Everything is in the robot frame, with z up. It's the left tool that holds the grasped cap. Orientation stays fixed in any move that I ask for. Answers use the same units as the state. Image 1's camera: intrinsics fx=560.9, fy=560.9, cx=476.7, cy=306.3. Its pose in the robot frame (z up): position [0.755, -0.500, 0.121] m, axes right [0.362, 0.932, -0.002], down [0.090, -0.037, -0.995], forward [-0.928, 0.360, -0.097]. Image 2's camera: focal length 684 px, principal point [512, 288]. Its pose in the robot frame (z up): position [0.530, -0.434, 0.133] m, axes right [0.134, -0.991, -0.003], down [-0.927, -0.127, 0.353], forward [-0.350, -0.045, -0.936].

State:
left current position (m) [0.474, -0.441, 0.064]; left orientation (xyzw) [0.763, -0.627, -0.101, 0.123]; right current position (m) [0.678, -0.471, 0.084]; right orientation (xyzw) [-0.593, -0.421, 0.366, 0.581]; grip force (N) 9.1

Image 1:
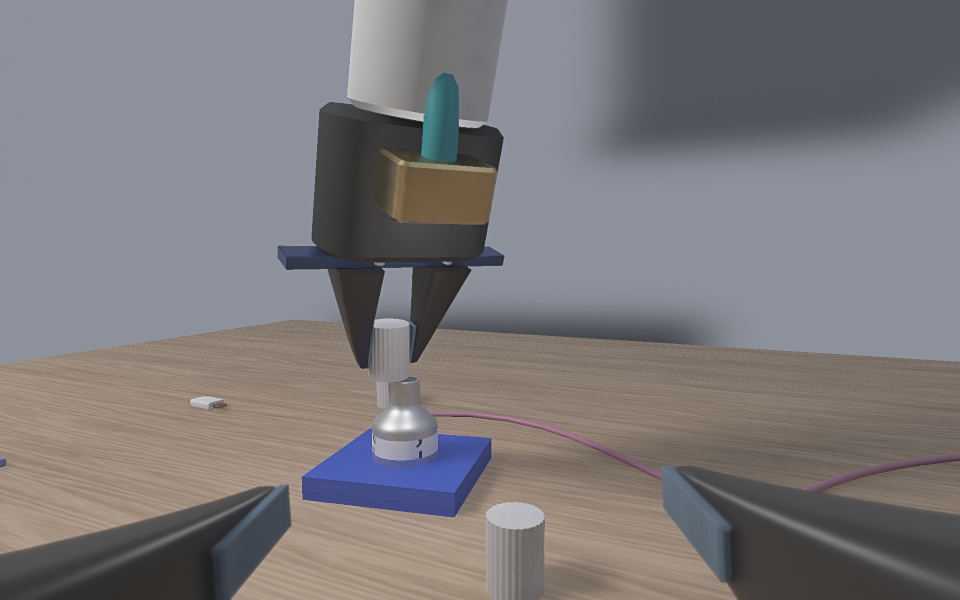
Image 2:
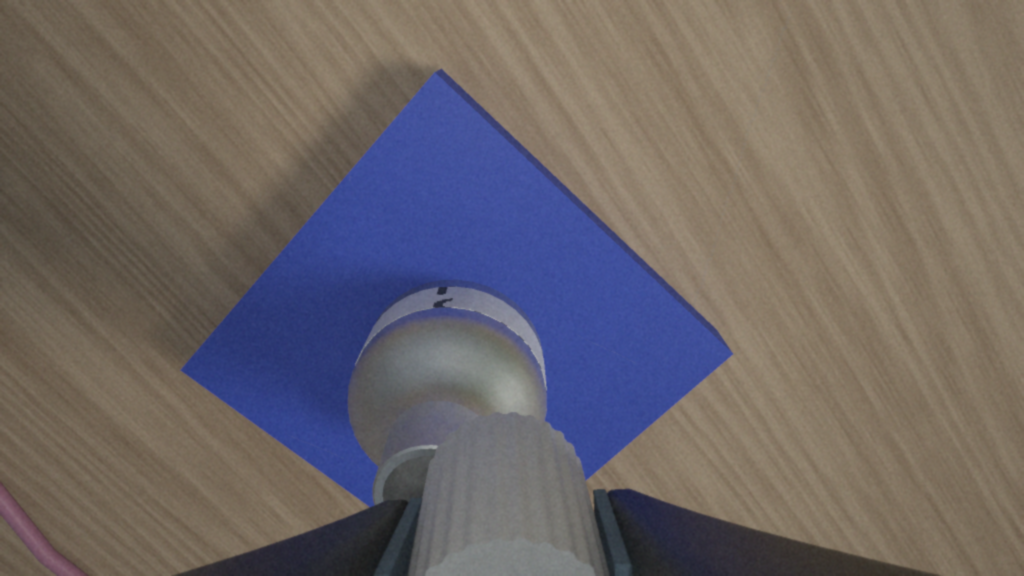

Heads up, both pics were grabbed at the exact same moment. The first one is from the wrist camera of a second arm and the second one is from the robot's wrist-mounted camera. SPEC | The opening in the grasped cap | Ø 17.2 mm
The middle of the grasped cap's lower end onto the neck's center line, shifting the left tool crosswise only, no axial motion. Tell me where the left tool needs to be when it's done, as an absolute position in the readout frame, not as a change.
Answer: [0.468, -0.431, 0.064]
